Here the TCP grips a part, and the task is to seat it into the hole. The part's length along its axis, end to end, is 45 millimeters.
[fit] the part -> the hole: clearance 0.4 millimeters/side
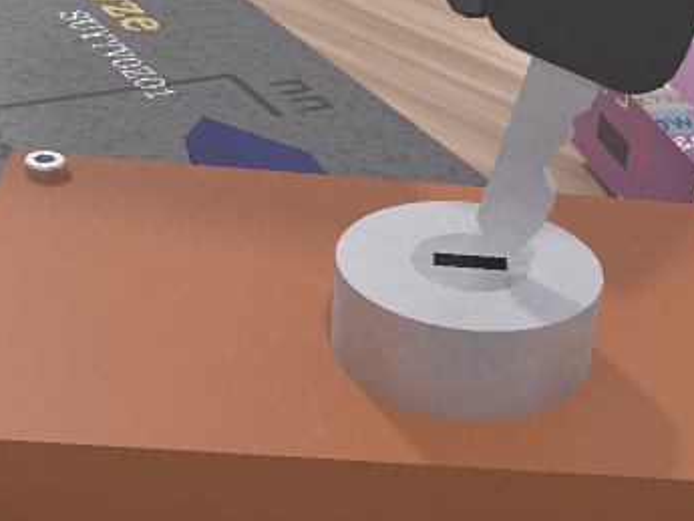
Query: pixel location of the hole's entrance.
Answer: [470, 261]

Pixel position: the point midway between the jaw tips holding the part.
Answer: [609, 15]

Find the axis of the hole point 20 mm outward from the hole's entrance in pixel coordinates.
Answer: [488, 94]

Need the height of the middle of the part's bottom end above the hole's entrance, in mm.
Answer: 1.9 mm

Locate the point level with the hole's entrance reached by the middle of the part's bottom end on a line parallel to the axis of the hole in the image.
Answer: [500, 266]

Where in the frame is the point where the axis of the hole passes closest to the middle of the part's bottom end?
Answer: [472, 246]

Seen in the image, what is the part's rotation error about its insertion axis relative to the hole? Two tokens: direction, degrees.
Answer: clockwise 18

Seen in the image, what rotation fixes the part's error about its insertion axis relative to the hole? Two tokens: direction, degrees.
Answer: anticlockwise 18

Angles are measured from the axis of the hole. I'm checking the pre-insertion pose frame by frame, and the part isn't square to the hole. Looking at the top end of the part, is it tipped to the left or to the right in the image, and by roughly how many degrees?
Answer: To the right, about 12°

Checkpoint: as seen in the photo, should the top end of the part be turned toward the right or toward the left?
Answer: left

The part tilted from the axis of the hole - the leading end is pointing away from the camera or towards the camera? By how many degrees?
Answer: towards, 2°

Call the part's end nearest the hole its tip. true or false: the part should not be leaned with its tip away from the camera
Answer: false
